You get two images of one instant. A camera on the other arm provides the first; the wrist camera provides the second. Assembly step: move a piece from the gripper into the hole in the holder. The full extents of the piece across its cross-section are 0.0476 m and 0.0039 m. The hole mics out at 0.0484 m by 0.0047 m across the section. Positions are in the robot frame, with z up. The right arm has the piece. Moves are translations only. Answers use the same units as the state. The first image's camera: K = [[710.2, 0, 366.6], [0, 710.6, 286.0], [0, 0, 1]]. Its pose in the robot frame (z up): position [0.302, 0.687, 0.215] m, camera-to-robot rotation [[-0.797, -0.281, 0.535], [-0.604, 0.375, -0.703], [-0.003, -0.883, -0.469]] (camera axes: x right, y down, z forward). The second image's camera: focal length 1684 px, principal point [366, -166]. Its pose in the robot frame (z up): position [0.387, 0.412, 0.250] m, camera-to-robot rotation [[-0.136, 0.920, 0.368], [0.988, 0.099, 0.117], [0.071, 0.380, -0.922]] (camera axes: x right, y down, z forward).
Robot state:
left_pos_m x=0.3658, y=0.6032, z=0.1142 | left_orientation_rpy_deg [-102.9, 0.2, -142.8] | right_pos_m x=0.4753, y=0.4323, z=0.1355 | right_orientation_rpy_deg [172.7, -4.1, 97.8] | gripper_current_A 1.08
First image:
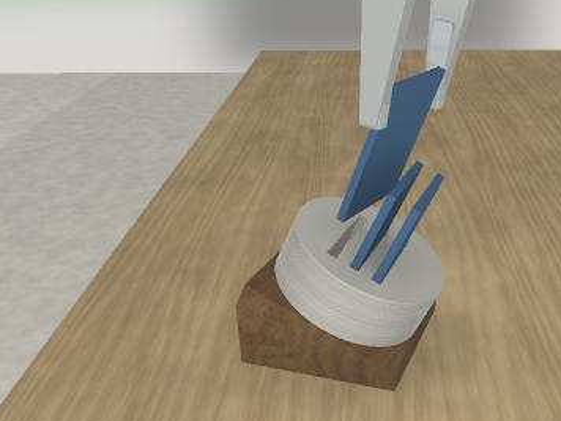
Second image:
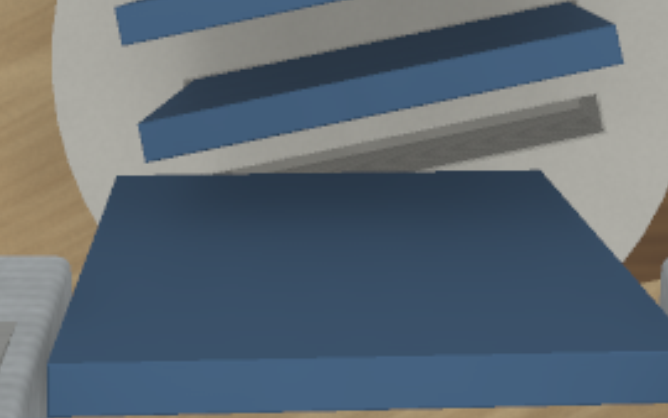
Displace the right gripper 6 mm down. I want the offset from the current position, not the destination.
x=0.0000, y=0.0000, z=-0.0060
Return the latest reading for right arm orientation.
[172.7, -4.1, 97.8]
